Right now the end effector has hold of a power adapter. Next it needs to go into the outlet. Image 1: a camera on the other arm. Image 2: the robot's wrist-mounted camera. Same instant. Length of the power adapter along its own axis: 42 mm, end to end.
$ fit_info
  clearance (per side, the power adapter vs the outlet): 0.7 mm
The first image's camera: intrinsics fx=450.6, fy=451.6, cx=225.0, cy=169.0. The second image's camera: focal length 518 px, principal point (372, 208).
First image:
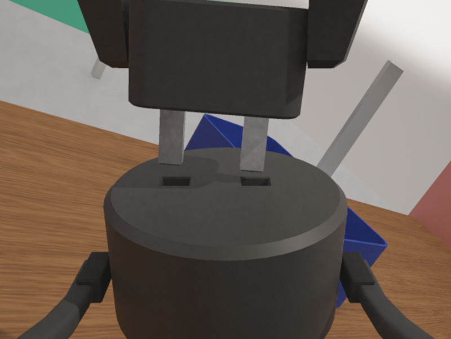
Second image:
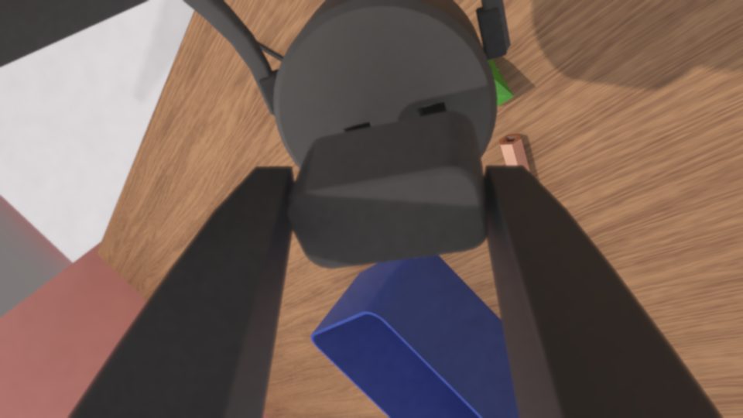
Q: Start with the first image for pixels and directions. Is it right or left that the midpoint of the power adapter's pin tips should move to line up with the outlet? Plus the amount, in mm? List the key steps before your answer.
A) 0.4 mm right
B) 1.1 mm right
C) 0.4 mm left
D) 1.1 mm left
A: Leading end at (211, 166), outlet at (215, 181)
Gap along the axis ≈ 4.3 mm
Pushed straight in, it lands at (211, 180)
Its miss has a component of 4.1 px left
Scale that way ≈ 3.62 px/mm
Offset = 4.1 / 3.62 = 1.1 mm
So: B
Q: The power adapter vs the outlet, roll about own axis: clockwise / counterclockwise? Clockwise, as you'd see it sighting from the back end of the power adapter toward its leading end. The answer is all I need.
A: clockwise
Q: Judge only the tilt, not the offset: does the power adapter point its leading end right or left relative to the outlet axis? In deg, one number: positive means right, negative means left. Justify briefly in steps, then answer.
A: Leading end at (211, 166)
30 mm back along its center line: (219, 53)
If it were straight, that would be at (209, 54)
The difference has a component of 9.6 px right
At about 4.01 px/mm, that's 9.6 / 4.01 = 2.4 mm
Its back end leans asin(2.4 / 30) = 5° that way, so its leading end points left
So: -5
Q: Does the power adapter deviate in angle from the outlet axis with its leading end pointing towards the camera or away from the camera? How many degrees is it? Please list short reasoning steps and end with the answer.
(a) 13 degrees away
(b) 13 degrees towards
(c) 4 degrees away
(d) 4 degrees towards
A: If it were straight, the power adapter would be seen about 68° from end-on
It's seen about 72° from end-on
Its back end leans 72 - 68 = 4° away from the camera, so its leading end points towards the camera
So: d
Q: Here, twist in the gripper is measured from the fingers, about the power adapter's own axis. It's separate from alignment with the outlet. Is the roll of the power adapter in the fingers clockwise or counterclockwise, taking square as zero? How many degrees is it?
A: counterclockwise, 16 degrees
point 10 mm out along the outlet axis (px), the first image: (215, 146)
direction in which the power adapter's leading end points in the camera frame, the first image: [-0.08, 0.95, 0.31]
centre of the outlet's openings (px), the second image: (396, 124)
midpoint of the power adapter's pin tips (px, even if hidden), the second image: (399, 129)
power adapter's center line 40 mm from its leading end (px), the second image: (385, 219)
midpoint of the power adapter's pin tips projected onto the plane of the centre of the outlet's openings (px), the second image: (399, 123)
